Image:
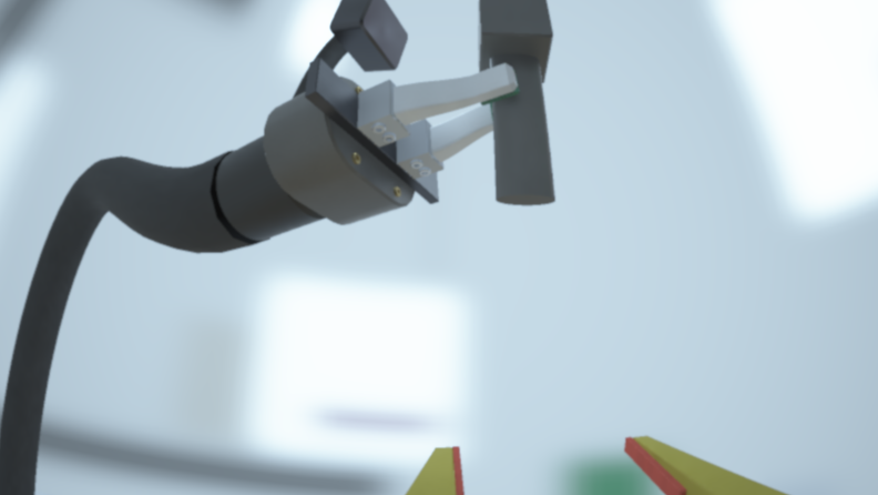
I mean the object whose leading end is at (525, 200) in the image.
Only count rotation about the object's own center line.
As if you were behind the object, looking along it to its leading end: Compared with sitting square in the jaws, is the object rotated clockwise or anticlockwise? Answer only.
anticlockwise
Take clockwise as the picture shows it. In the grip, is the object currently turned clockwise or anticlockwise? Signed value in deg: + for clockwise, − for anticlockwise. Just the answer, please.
25
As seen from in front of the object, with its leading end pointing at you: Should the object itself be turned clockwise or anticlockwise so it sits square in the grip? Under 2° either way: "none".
anticlockwise
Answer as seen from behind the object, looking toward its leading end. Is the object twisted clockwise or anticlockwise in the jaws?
anticlockwise
